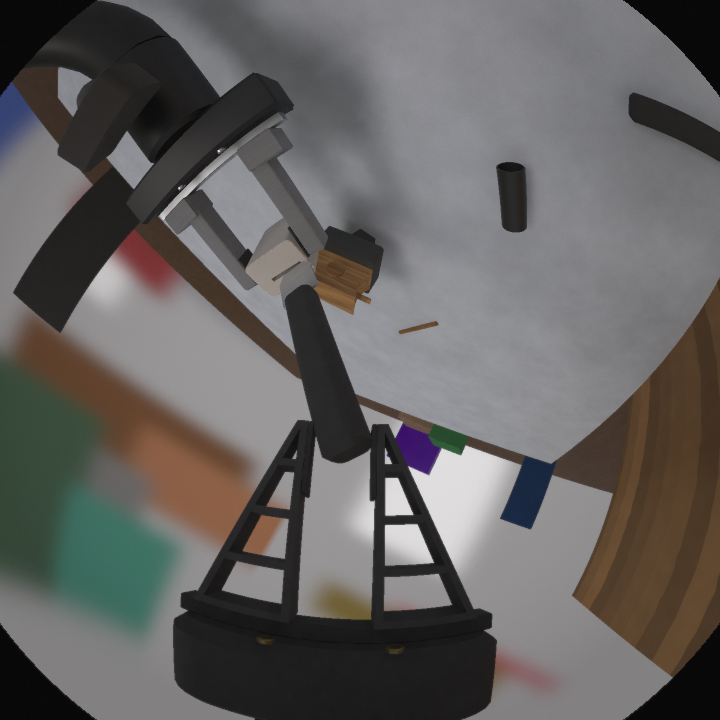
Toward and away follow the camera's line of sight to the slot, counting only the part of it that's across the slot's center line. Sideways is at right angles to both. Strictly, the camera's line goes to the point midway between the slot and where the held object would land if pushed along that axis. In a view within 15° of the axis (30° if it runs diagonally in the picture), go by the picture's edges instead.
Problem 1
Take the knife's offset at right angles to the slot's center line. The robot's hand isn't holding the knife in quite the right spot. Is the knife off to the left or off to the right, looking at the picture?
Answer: It's off to the right.
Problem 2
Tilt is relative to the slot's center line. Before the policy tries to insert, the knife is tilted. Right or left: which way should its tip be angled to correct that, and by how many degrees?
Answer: Right, 14 degrees
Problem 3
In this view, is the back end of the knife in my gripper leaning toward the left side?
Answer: No
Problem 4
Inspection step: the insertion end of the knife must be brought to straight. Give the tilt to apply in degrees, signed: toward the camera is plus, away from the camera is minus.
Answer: 9°
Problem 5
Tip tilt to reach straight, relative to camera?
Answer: 9° toward the camera.
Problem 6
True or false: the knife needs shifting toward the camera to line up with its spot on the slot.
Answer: False
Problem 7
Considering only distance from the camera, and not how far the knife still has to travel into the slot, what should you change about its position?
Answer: Move it farther from the camera
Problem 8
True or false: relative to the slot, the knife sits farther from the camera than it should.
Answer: False
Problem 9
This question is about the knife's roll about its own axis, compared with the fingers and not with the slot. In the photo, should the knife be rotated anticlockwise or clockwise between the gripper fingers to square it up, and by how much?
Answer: It should be rotated 32° clockwise between the fingers.
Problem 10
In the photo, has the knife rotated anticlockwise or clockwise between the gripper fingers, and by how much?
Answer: It has rotated 32° anticlockwise between the fingers.
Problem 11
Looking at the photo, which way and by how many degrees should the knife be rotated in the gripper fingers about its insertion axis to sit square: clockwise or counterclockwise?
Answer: clockwise, 32°
